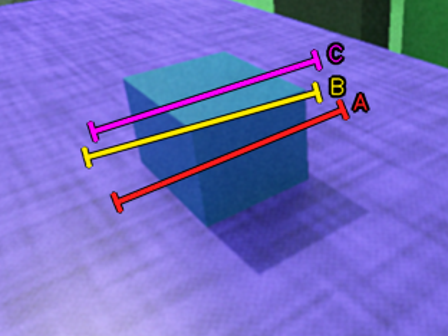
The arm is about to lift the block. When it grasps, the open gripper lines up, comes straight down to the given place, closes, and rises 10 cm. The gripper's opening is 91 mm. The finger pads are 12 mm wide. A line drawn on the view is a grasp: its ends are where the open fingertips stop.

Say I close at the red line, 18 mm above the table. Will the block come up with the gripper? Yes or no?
Yes
